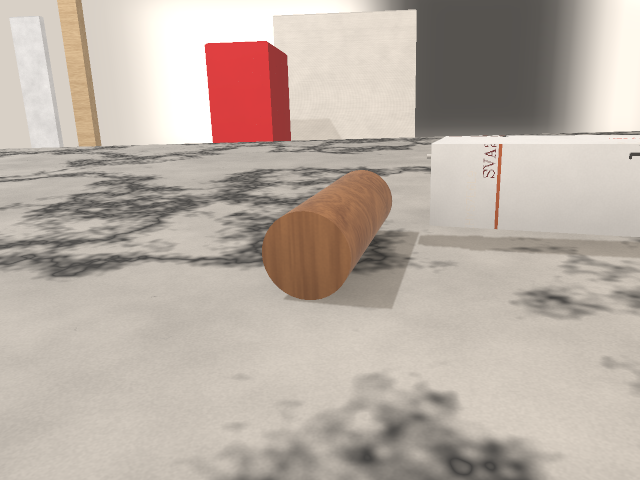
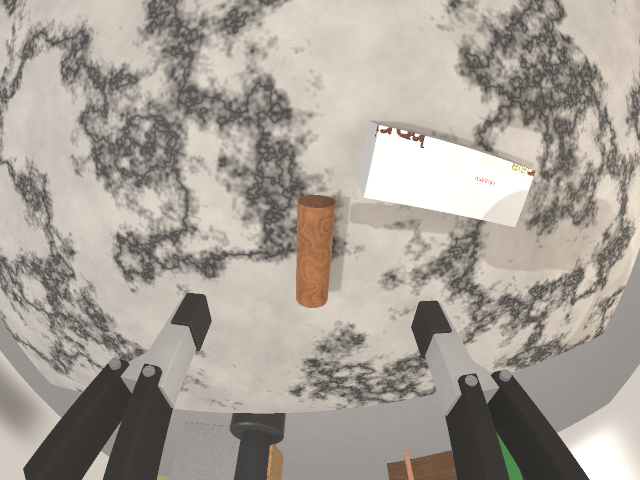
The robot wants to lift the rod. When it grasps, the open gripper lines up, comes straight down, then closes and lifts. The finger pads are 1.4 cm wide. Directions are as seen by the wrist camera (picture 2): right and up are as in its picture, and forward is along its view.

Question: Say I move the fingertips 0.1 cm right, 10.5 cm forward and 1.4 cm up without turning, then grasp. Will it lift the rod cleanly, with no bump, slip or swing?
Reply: No.

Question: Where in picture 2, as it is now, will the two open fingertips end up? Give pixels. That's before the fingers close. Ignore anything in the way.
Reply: (258, 261) and (374, 264)

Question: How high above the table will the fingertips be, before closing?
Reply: 2.8 cm

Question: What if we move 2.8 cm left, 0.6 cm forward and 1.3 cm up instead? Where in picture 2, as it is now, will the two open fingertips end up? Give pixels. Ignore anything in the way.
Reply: (161, 275) and (352, 285)

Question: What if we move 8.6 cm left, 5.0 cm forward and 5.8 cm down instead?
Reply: (135, 361) and (255, 379)

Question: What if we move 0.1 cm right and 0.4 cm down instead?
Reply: (211, 316) and (416, 322)

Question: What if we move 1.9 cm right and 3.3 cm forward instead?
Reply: (262, 296) and (427, 299)

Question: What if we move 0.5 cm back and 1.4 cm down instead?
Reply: (207, 340) and (415, 346)

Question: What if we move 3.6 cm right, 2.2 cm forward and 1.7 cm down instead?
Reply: (292, 332) and (458, 329)

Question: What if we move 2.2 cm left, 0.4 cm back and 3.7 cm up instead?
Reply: (160, 226) and (369, 232)
